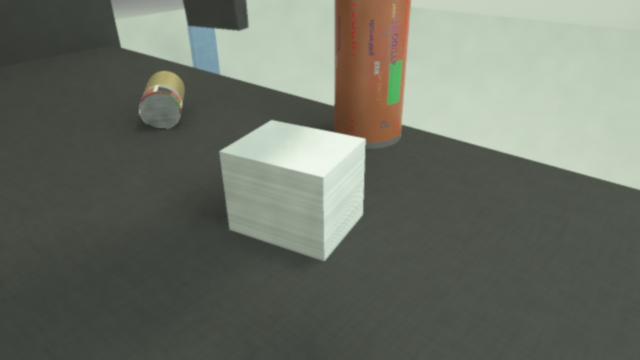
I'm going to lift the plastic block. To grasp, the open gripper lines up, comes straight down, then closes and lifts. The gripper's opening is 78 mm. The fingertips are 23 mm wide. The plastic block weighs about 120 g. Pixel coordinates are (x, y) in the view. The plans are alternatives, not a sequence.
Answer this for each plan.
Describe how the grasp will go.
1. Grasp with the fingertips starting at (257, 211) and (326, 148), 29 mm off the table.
It's held firmly, and lifts cleanly.
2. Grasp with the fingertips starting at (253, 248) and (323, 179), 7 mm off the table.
It's held firmly, and lifts cleanly.
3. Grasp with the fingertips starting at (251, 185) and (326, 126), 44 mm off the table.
It's held firmly, and lifts cleanly.
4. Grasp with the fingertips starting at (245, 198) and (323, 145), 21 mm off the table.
A finger hits the plastic block on the way in.
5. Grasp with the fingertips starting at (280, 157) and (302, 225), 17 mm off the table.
A finger hits the plastic block on the way in.
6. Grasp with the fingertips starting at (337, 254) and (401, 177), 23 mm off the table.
The fingers miss it, and close on air.
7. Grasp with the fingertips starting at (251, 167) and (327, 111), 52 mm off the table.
The fingers miss it, and close on air.
